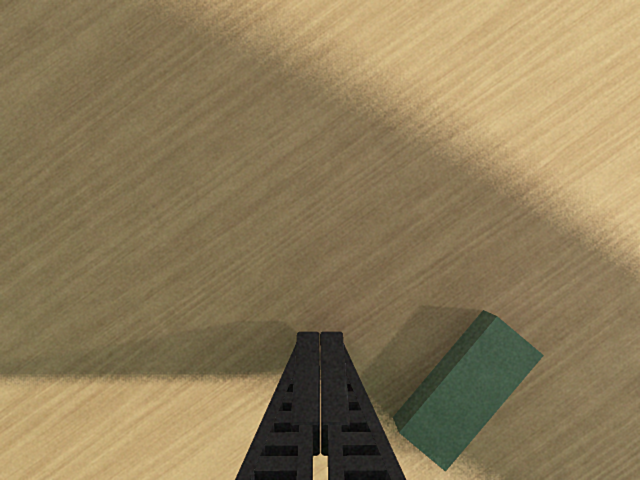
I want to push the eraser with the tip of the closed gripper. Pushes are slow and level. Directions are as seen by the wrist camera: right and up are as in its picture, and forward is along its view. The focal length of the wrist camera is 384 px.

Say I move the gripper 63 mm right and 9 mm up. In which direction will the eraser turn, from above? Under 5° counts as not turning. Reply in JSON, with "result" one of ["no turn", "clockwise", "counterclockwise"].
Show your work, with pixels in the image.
The push goes from (319, 346) to (503, 320).
In the image, it goes mostly right.
The center of mass is at (465, 387).
The push's line passes above the center of mass.
Pushing right, above the center of mass, turns it clockwise.
Answer: {"result": "clockwise"}

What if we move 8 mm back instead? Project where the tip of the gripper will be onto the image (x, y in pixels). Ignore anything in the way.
(319, 353)
